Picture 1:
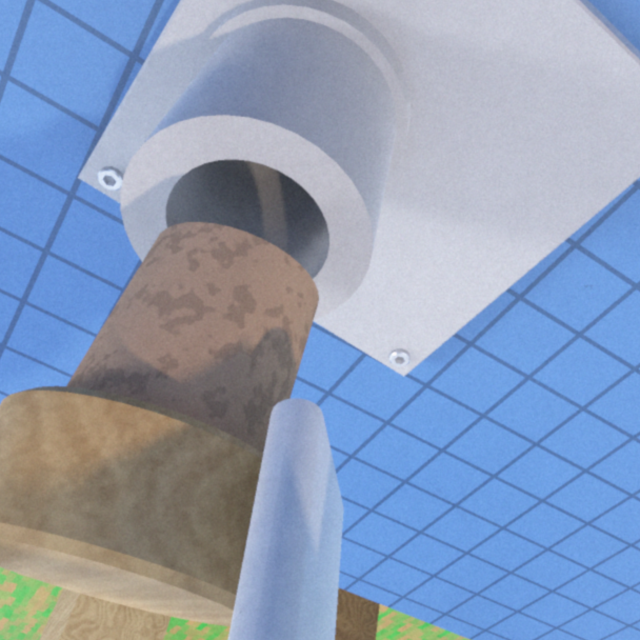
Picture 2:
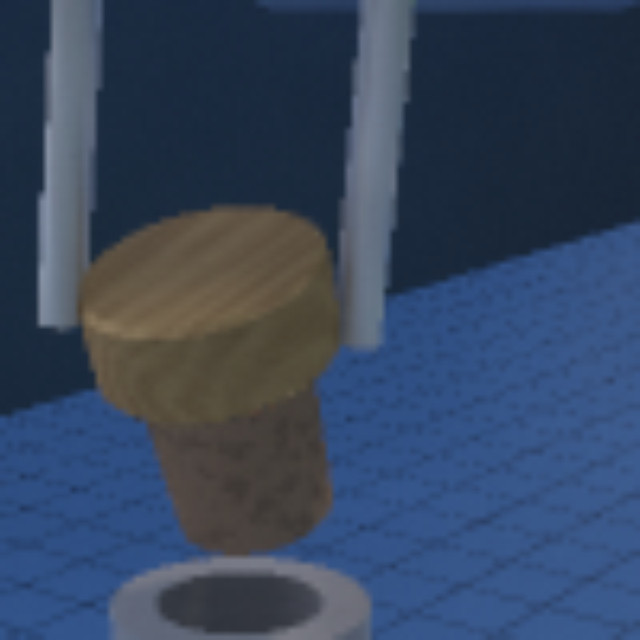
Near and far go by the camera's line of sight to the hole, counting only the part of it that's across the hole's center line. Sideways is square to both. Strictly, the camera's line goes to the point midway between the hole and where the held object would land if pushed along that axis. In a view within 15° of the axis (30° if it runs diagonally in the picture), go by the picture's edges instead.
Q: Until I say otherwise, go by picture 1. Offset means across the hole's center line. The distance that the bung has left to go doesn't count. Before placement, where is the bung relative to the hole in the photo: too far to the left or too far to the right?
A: It's too far to the right.
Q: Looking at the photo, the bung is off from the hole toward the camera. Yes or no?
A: Yes
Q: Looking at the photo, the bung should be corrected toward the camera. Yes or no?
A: No
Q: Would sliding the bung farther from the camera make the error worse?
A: No
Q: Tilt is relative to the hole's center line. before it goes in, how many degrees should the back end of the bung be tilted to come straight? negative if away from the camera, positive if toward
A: +20°
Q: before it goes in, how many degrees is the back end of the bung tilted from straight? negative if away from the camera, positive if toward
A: -20°
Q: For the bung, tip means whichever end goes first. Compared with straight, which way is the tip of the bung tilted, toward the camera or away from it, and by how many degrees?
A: Toward the camera, 20°
